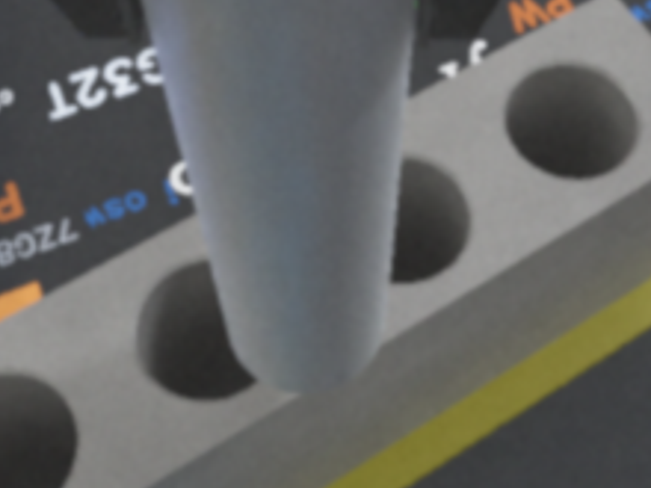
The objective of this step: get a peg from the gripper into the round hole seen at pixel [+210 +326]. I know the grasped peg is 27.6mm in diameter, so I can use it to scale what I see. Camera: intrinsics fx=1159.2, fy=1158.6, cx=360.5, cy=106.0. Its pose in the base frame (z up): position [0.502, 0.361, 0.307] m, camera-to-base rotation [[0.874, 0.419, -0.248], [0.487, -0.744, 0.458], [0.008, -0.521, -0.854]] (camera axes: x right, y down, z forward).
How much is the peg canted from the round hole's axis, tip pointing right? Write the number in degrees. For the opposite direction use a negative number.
0
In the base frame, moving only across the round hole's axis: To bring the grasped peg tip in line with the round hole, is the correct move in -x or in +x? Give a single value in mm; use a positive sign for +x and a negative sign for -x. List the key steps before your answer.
Move right ≈ -17.3 mm, along [0.74, 0.67, 0.00]
Move away from the camera ≈ 7.3 mm, along [-0.67, 0.74, 0.00]
x: -17.3 × 0.74 + 7.3 × -0.67 = -17.7 mm
Final answer: -17.7
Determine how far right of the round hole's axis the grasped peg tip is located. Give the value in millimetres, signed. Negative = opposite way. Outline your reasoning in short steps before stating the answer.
Tip at (306, 316), round hole at (210, 326)
Gap along the axis ≈ 13.7 mm
Pushed straight in, it lands at (308, 343)
Its miss has a component of 93.8 px right
Scale that way ≈ 5.41 px/mm
Offset = 93.8 / 5.41 = 17.3 mm
Final answer: 17.3
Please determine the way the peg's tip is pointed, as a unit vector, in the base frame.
[-0.02, 0.02, -1.00]
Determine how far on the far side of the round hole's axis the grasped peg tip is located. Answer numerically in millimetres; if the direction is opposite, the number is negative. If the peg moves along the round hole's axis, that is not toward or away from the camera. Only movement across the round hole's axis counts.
-7.3
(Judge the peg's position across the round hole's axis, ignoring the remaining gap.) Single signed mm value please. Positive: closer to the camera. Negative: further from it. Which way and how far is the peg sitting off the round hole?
7.3
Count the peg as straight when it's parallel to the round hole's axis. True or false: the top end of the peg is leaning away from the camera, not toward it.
False
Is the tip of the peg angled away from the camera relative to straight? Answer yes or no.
yes
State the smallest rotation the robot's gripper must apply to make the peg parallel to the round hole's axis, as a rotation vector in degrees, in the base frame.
[-1, -1, 0]
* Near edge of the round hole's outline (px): (222, 397)
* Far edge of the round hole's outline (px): (198, 259)
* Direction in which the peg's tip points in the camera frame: [-0.01, 0.50, 0.87]
